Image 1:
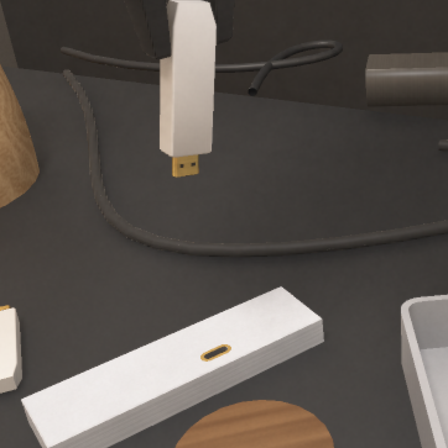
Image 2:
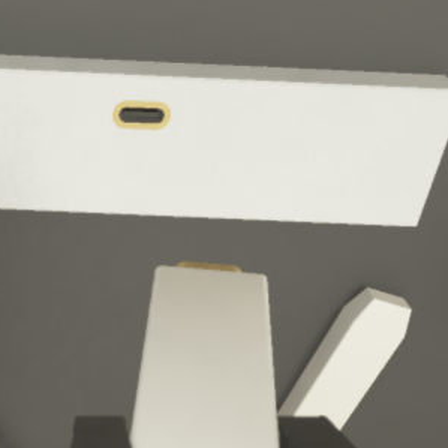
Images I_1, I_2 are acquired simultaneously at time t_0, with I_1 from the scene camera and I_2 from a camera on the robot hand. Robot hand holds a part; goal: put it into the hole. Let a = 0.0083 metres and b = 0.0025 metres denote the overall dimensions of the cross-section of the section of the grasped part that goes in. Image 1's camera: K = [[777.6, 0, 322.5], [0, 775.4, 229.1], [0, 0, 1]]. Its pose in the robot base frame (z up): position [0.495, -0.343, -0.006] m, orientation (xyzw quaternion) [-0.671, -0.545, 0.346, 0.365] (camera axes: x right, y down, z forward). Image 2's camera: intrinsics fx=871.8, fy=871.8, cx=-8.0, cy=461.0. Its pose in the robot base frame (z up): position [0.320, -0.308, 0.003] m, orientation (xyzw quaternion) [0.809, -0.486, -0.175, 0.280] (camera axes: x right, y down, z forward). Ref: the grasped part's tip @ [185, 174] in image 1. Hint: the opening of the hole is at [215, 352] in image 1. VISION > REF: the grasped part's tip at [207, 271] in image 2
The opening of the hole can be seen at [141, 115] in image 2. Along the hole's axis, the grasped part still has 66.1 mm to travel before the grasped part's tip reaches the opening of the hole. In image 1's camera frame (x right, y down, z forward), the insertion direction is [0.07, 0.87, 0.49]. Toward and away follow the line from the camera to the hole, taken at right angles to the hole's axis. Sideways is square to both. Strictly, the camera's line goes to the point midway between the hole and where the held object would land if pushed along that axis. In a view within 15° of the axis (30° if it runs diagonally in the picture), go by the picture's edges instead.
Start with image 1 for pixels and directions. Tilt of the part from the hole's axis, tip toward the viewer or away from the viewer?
Toward
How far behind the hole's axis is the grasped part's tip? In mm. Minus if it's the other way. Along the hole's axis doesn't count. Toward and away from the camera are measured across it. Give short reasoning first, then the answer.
Image 1: tip at [185, 174], hole at [215, 352]
Image 2: tip at [207, 271], hole at [141, 115]
Let g be the gap along the axis, d the offset away from image 1's camera, and s the offset to the right in image 1
s ≈ -0.1 mm
In image 1 it looks 52.0 mm out along the axis: 0.79 g + 0.61 d = 52.0
In image 2 it looks 0.6 mm across the axis (right is positive): -0.78 d - 0.62 s = 0.6
Solving: g = 66.4 mm, d = -0.7 mm
Answer: -0.7
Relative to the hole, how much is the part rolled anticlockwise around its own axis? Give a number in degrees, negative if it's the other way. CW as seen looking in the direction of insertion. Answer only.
3
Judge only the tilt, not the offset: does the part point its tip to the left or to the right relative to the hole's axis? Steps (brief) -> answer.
Tip at [185, 174]
30 mm back along its center line: [187, 71]
If it were straight, that would be at [168, 75]
The difference has a component of 20.0 px to the right
At about 3.71 px/mm, that's 20.0 / 3.71 = 5.4 mm
Its tail end leans asin(5.4 / 30) = 10° that way, so its tip points to the left
Answer: Left
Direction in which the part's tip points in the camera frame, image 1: [-0.09, 0.92, 0.38]
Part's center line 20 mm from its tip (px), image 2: [204, 351]
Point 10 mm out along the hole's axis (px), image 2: [148, 132]
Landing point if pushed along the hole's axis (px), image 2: [143, 112]
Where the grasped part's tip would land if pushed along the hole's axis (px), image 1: [215, 354]
